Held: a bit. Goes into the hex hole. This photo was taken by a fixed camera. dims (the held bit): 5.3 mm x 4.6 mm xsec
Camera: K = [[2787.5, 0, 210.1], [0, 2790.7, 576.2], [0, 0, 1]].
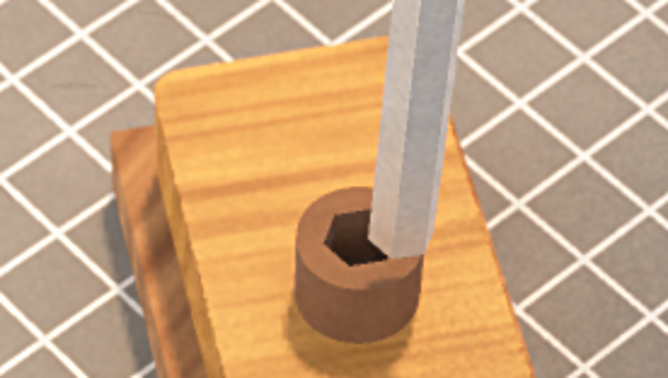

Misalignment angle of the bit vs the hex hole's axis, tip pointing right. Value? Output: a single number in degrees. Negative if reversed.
-1

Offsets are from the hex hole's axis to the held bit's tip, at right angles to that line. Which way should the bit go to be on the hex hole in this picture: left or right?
left

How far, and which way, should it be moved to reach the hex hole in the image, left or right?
3.2 mm left

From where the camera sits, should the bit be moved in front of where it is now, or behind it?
behind

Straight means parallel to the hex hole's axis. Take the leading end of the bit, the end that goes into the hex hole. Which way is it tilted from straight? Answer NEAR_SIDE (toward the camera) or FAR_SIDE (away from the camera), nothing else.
NEAR_SIDE

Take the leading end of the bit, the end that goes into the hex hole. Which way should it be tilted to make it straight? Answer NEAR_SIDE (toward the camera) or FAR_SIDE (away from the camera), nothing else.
FAR_SIDE

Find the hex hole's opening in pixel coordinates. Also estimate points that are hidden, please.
[360, 237]

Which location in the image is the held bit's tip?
[400, 236]

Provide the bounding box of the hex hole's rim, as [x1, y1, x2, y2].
[324, 209, 396, 265]

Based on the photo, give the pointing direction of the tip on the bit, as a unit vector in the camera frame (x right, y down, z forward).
[-0.02, 0.54, 0.84]

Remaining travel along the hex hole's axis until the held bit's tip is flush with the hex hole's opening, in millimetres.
5.0 mm

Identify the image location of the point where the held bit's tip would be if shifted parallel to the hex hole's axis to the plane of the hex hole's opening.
[397, 275]
